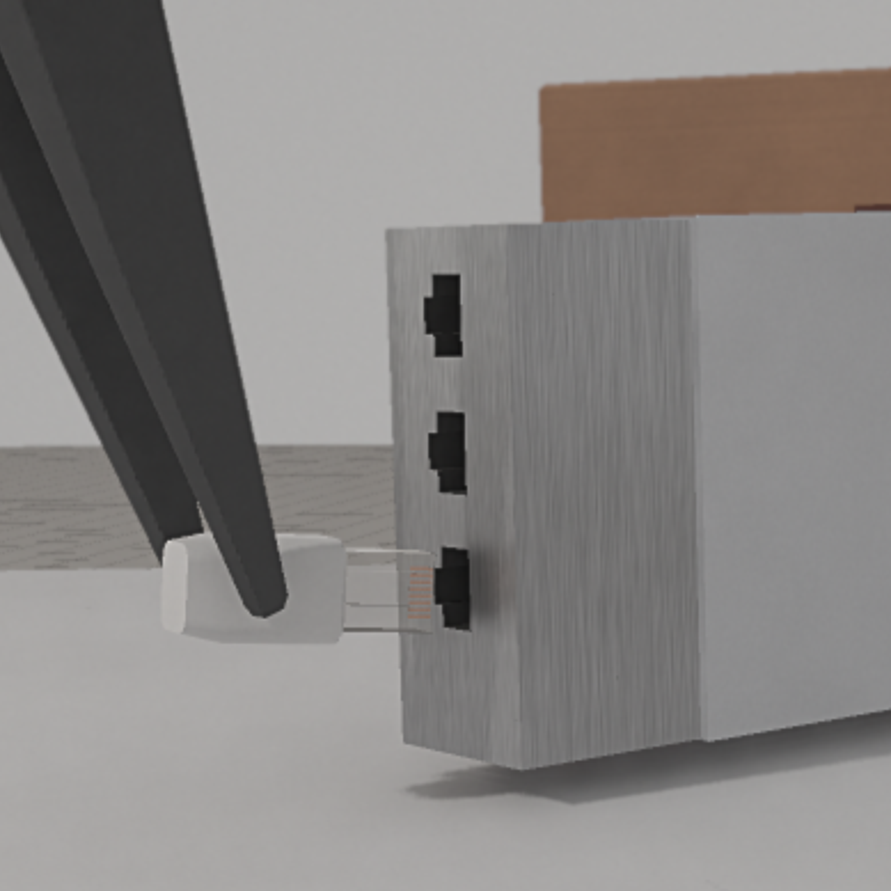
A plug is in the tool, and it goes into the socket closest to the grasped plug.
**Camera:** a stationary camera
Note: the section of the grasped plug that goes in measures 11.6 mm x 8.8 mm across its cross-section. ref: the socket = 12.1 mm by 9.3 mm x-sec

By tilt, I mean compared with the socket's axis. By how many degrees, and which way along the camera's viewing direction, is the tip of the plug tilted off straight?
11° toward the camera
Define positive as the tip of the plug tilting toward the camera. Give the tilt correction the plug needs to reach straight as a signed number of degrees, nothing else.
-11
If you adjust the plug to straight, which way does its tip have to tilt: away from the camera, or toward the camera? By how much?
Away from the camera, 11 degrees
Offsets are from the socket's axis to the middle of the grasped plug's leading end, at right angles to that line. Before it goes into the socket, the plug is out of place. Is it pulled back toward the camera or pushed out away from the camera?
Pushed out
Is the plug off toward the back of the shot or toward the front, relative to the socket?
Toward the back
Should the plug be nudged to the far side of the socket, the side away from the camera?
No
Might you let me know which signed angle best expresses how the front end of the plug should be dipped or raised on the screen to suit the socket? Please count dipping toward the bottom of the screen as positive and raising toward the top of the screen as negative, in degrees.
-7°
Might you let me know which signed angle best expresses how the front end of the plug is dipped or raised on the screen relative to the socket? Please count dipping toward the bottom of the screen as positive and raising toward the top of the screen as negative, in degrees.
+7°
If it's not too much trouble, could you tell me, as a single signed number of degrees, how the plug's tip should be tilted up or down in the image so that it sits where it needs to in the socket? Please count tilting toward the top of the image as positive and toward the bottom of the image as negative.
+7°
